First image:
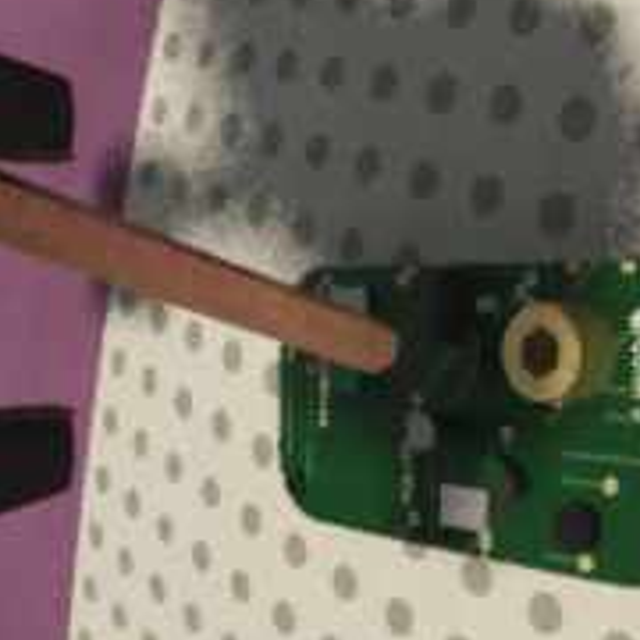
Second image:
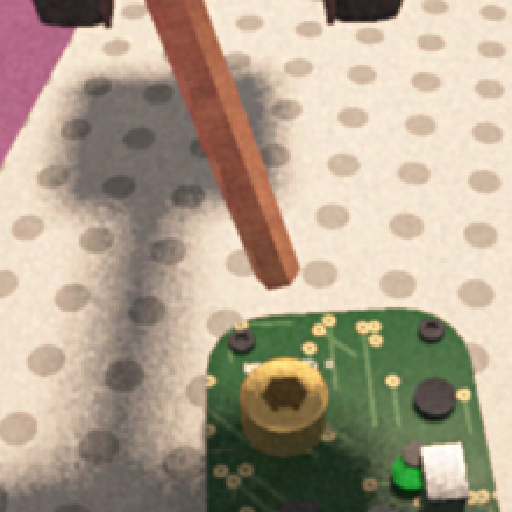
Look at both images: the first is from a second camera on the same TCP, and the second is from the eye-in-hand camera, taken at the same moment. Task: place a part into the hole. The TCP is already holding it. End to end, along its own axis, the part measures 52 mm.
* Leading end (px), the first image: (381, 348)
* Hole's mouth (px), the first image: (538, 352)
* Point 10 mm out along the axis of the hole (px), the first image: (482, 352)
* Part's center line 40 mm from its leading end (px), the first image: (59, 229)
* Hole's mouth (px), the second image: (284, 392)
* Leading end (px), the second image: (279, 275)
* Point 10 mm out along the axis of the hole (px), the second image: (284, 352)
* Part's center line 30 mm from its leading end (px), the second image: (203, 78)
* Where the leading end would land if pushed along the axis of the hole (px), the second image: (280, 391)
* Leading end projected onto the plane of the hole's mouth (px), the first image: (540, 347)
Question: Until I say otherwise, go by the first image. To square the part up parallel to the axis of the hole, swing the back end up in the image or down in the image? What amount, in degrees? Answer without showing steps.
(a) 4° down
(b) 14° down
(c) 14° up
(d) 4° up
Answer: b
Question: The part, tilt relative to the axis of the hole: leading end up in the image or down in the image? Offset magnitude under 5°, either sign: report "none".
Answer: Down
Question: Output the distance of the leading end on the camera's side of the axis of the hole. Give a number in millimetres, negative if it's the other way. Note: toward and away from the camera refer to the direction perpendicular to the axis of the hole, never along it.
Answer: 0
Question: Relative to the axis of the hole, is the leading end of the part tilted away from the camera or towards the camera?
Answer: Away
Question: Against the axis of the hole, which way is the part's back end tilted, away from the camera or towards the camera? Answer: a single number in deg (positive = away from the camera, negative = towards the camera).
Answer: -5
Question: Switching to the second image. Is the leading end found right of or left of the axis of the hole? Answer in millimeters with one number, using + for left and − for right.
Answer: 1
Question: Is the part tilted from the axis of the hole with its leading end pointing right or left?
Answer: Right
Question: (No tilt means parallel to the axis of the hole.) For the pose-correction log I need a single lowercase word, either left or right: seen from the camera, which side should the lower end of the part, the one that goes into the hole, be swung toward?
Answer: left
